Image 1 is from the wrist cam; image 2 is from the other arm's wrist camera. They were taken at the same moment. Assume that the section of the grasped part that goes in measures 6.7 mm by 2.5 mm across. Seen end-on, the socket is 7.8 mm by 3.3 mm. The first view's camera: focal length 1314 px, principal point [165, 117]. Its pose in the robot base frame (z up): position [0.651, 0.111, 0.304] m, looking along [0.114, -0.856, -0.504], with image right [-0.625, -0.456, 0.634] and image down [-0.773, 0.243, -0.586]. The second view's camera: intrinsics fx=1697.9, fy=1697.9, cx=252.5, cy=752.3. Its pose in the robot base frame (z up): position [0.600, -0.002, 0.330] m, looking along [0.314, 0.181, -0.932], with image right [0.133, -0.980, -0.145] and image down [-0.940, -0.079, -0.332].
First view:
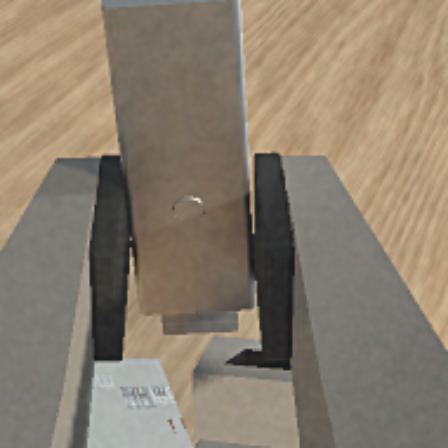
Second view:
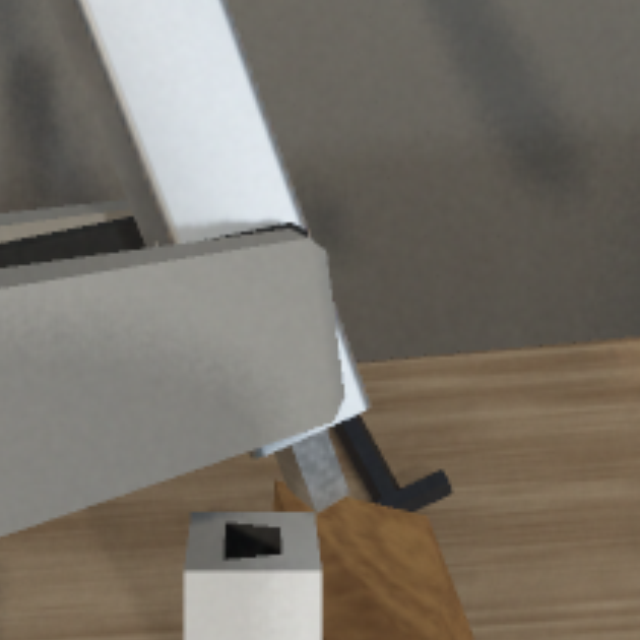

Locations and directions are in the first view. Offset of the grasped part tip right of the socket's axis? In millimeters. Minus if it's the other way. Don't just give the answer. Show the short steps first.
Leading end at [200, 323], socket at [272, 359]
Gap along the axis ≈ 0.8 mm
Pushed straight in, it lands at [201, 332]
Its miss has a component of 70.5 px left
Scale that way ≈ 11.5 px/mm
Offset = 70.5 / 11.5 = 6.1 mm
=> -6.1

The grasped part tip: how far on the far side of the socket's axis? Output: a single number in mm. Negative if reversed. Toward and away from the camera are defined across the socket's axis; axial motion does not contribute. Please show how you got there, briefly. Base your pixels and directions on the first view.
The first view: leading end at [200, 323], socket at [272, 359]
The second view: leading end at [320, 494], socket at [252, 540]
Let g be the gap along the axis, d the offset away from the first view's camera, and s the offset to the right in the first view
s ≈ -6.1 mm
In the first view it looks 3.1 mm out along the axis: 0.9 g + 0.43 d + 0.01 s = 3.1
In the second view it looks 4.2 mm across the axis (right is positive): 0.97 d + 0.23 s = 4.2
Solving: g = 0.8 mm, d = 5.8 mm
=> +5.8

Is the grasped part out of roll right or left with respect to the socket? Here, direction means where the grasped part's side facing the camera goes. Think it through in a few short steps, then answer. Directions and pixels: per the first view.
Across its leading end, its midline runs from [164, 325] to [237, 321]
Matched to the socket, that would run from [165, 319] to [236, 328]
So it's rolled about 14° right
=> Right

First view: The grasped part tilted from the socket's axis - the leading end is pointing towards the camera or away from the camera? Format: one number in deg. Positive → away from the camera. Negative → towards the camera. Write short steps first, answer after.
If it were straight, the grasped part would be seen about 66° from end-on
It's seen about 45° from end-on
Its rear end leans 66 - 45 = 21° towards the camera, so its leading end points away from the camera
=> +21

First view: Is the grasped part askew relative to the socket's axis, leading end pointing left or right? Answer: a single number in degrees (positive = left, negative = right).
-2
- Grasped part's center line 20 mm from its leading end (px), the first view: [185, 145]
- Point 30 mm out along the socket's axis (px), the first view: [267, 10]
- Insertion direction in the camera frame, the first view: [0.03, 0.97, 0.26]
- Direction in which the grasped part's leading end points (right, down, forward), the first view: [0.08, 0.81, 0.58]
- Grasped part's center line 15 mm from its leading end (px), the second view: [233, 262]
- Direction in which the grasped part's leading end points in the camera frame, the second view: [0.36, 0.84, 0.42]
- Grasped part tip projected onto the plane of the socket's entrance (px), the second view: [320, 507]
